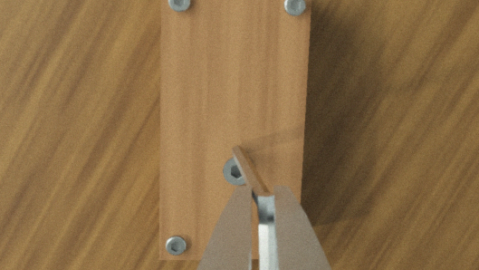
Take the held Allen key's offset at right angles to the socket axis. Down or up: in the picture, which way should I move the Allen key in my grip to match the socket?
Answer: down

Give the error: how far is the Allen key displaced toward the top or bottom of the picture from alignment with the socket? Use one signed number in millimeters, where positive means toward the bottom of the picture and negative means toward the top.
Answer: -6.9 mm
